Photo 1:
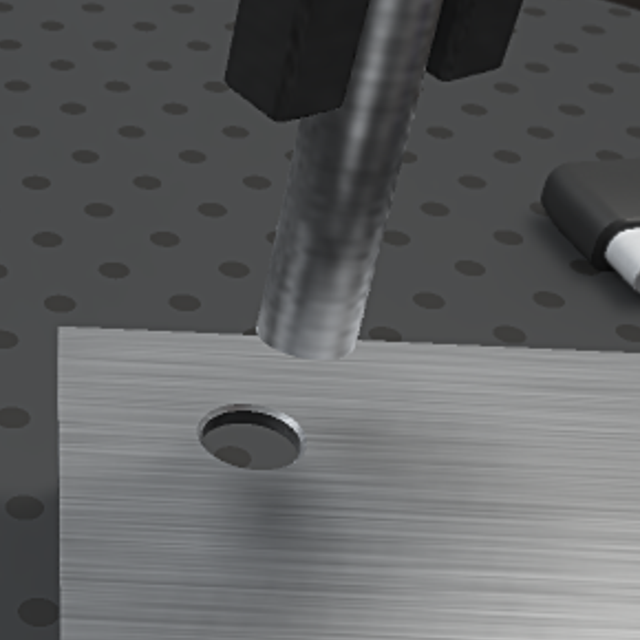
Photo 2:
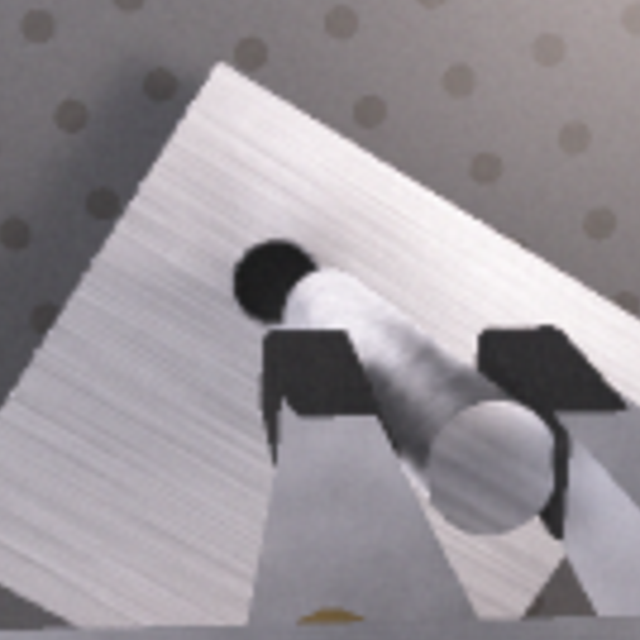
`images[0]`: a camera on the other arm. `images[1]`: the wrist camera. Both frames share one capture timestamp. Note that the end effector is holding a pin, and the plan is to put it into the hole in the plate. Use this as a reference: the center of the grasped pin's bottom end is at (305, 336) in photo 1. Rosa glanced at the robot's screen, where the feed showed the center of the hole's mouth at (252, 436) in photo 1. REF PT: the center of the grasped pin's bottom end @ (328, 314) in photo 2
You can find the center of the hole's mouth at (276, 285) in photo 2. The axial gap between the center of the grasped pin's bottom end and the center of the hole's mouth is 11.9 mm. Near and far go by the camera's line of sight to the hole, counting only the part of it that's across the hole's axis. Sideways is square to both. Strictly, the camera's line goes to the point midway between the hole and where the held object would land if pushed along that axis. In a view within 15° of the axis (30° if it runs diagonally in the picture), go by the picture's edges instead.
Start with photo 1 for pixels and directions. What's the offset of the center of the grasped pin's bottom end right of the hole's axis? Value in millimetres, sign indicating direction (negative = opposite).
4

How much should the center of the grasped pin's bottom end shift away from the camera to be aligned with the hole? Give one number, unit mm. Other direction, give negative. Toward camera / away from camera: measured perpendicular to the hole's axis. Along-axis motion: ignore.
-3

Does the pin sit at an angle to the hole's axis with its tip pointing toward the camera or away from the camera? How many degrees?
toward, 7°

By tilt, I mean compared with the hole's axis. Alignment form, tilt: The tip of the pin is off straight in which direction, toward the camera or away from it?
The tip is off straight by 7° toward the camera.

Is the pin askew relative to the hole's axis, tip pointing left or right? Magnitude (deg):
left, 1°
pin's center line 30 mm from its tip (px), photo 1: (370, 57)
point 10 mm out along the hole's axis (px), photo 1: (266, 362)
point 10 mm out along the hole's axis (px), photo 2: (285, 308)
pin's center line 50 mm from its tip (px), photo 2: (490, 467)
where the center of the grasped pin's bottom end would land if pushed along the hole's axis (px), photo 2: (314, 285)
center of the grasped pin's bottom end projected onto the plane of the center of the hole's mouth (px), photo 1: (287, 424)

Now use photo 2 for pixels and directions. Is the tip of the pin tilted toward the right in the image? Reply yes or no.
no

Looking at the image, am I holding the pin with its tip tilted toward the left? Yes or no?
Yes
